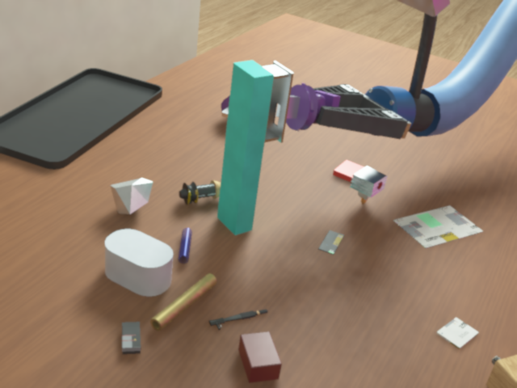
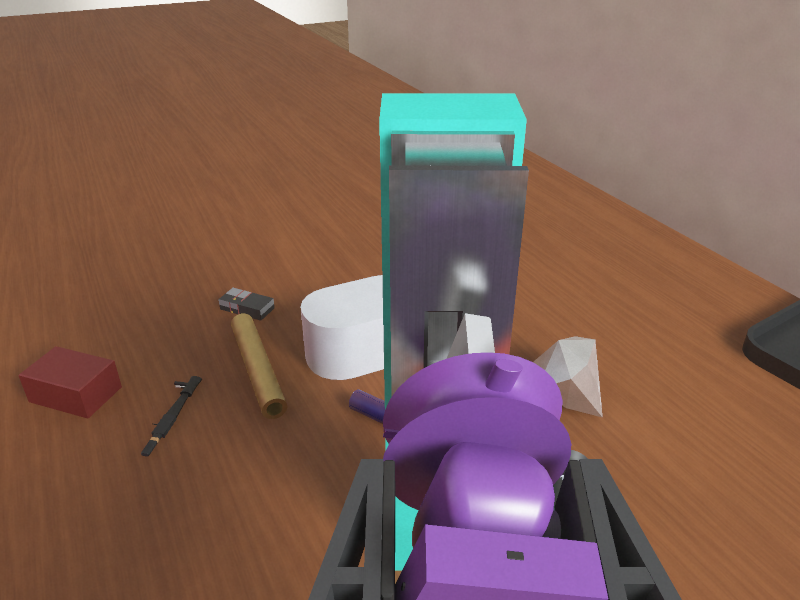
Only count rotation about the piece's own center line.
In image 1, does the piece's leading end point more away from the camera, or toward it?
toward

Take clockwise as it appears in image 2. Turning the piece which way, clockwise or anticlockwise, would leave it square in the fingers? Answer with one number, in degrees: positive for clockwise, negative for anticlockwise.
-13

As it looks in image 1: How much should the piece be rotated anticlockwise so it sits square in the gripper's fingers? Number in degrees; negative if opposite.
-13

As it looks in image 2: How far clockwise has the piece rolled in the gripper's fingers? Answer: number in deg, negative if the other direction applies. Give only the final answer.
13

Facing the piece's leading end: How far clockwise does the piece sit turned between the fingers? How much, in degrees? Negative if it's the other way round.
-13
